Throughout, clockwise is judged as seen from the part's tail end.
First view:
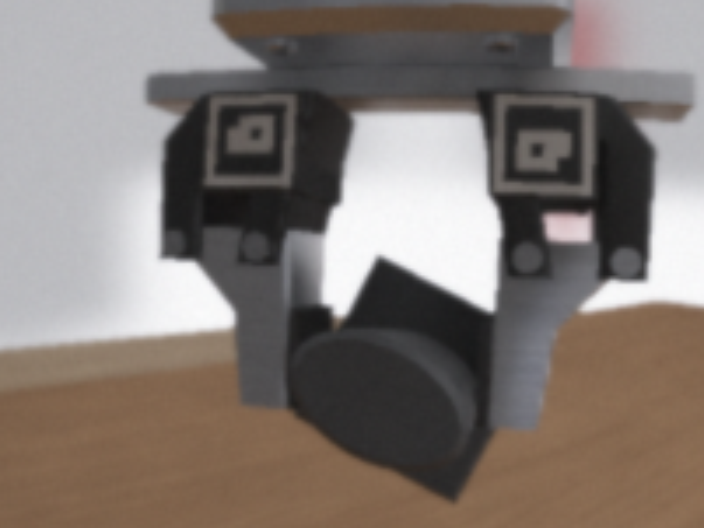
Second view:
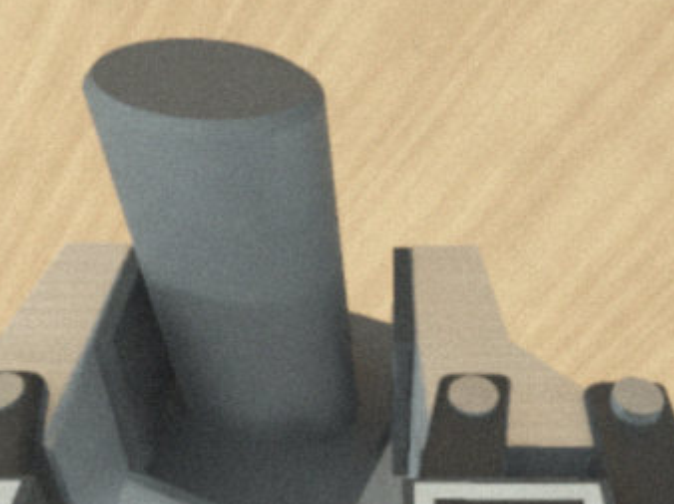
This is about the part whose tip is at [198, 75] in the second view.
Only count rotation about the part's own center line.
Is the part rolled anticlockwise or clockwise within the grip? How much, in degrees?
24 degrees anticlockwise
